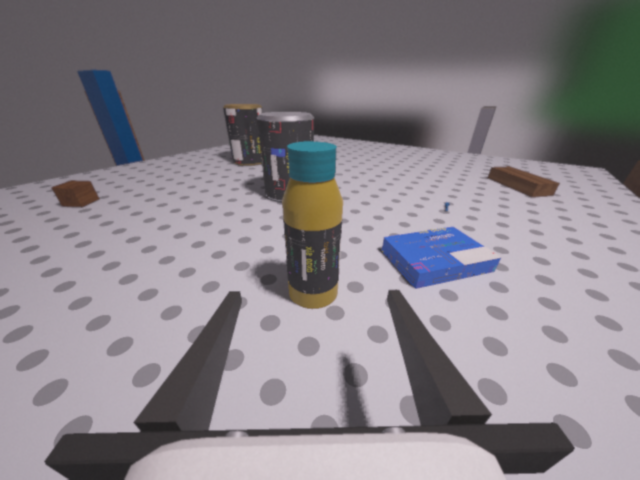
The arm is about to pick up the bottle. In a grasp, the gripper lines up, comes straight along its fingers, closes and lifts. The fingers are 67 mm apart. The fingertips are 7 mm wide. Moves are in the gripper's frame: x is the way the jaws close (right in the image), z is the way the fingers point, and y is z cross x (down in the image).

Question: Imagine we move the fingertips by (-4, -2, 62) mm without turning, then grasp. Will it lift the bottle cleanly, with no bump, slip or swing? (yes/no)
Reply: yes
